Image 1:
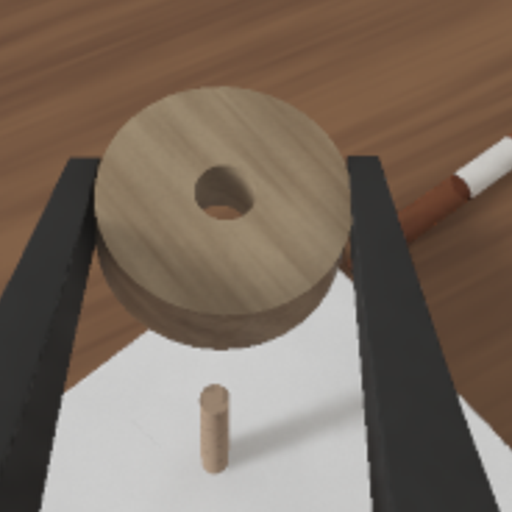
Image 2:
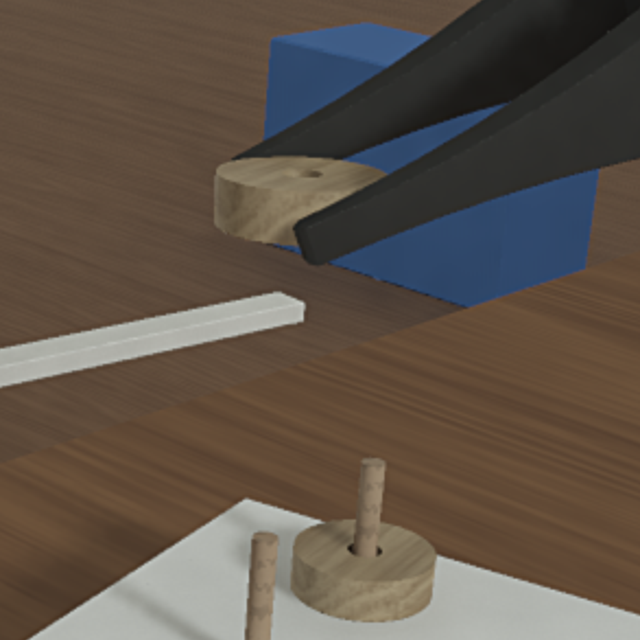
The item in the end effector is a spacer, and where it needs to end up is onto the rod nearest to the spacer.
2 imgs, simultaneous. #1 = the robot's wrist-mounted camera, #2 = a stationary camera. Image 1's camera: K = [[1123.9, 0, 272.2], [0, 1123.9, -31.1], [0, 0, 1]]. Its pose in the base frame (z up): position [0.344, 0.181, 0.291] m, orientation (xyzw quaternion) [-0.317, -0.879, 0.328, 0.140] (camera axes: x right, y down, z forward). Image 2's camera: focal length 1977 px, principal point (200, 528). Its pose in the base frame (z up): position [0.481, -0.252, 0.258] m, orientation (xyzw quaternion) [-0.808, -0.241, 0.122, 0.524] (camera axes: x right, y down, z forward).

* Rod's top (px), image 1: (214, 398)
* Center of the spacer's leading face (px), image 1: (220, 231)
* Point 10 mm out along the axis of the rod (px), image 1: (214, 379)
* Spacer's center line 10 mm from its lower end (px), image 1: (224, 197)
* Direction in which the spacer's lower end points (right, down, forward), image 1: [-0.10, 0.67, 0.74]
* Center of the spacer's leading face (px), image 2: (299, 226)
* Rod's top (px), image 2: (265, 537)
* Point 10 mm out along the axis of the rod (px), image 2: (268, 497)
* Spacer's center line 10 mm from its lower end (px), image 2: (302, 180)
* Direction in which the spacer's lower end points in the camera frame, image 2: [-0.03, 0.93, 0.37]
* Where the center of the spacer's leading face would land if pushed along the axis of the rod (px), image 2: (275, 534)
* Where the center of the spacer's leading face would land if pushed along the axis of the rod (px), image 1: (218, 412)
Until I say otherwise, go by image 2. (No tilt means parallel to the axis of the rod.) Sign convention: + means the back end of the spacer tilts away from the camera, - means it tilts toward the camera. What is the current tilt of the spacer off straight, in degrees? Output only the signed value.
+3
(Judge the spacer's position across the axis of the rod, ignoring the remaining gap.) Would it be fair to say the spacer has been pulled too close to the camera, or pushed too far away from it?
pushed
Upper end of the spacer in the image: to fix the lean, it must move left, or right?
right
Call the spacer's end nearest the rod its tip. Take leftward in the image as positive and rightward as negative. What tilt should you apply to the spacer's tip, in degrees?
2°
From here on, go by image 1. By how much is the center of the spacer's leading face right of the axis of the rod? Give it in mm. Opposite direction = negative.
0.8
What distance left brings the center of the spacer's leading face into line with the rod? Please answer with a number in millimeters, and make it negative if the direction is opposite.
0.8
